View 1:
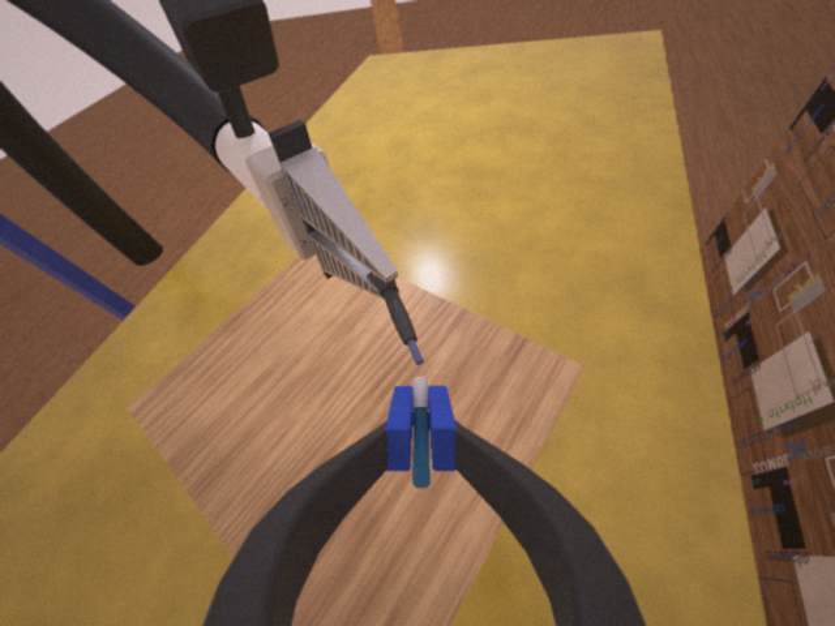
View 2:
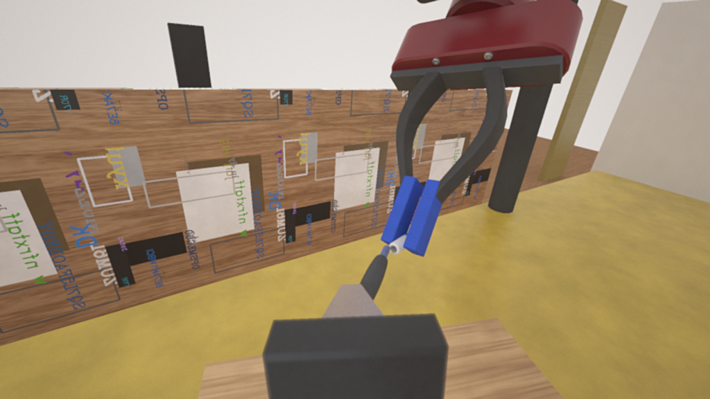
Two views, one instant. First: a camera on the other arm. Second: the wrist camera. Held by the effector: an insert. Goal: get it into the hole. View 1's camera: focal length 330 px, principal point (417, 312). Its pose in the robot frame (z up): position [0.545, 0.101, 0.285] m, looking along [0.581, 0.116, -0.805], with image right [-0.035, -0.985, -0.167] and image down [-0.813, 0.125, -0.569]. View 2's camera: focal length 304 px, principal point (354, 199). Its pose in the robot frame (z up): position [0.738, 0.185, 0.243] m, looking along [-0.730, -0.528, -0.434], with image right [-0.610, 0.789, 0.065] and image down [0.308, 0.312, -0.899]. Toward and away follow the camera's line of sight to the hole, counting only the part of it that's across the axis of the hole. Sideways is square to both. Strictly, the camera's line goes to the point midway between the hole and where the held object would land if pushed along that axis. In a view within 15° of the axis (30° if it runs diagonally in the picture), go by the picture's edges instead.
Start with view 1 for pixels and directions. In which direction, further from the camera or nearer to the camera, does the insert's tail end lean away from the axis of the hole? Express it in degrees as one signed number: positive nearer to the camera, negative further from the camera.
-4
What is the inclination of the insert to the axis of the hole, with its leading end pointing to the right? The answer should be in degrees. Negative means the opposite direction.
+21
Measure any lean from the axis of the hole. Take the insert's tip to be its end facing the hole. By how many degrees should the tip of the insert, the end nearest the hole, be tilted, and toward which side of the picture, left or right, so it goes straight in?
21° to the left
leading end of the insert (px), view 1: (419, 363)
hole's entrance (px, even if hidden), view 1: (420, 379)
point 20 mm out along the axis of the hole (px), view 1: (420, 341)
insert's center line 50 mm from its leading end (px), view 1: (387, 286)
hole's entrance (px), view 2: (393, 249)
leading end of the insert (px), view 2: (386, 248)
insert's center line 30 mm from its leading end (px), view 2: (371, 281)
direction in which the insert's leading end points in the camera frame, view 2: [0.32, -0.36, 0.88]
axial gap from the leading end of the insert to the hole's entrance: 6.9 mm
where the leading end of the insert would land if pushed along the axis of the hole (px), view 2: (393, 243)
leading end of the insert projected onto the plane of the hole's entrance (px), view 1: (420, 377)
